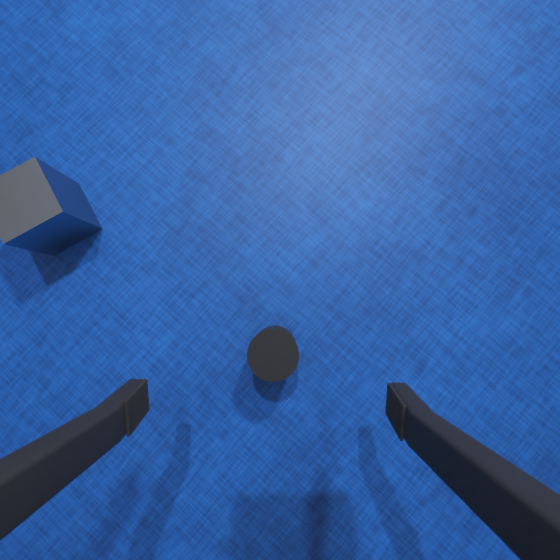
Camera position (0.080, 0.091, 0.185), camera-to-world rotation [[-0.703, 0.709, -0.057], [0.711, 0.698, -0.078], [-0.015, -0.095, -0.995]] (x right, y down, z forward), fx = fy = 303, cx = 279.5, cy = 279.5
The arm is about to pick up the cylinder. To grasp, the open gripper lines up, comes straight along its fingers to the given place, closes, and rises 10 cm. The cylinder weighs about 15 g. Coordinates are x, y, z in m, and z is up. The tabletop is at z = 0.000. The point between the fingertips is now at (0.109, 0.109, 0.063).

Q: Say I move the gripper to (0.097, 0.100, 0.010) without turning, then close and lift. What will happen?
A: It's held firmly, and lifts cleanly.
